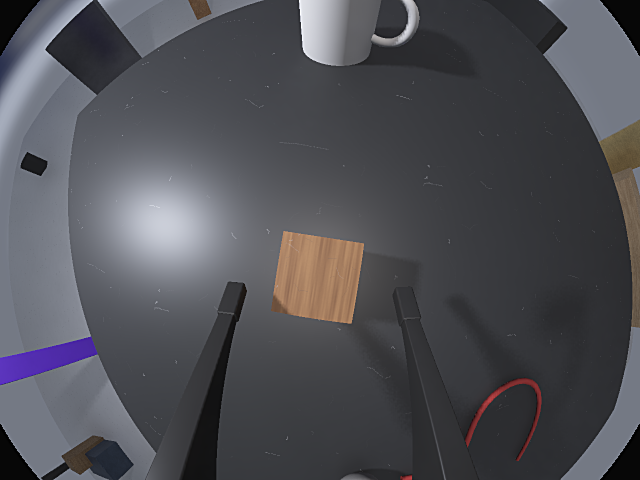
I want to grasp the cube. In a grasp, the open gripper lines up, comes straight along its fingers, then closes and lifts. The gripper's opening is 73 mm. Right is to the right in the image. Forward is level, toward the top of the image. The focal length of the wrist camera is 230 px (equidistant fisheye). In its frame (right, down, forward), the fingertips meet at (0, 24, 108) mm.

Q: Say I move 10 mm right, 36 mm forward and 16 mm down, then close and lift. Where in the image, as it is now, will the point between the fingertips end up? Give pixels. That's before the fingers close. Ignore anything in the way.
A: (338, 222)

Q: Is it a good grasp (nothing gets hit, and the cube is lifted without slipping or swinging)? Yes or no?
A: No
